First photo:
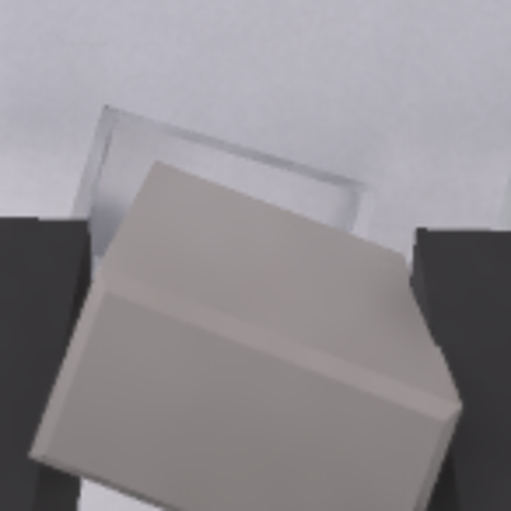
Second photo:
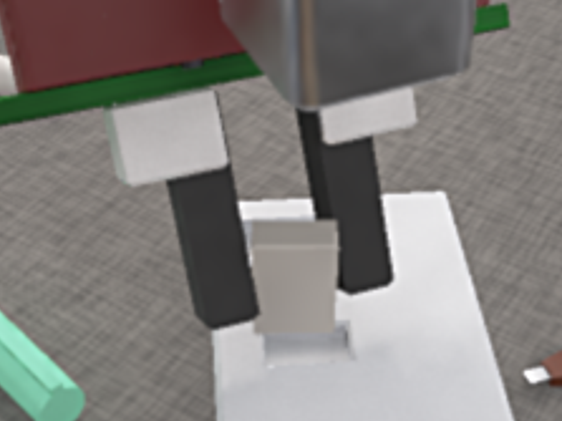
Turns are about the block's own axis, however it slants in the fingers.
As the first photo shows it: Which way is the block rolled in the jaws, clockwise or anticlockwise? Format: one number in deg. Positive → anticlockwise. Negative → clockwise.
-19

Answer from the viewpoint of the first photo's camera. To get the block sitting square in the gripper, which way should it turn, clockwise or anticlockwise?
anticlockwise
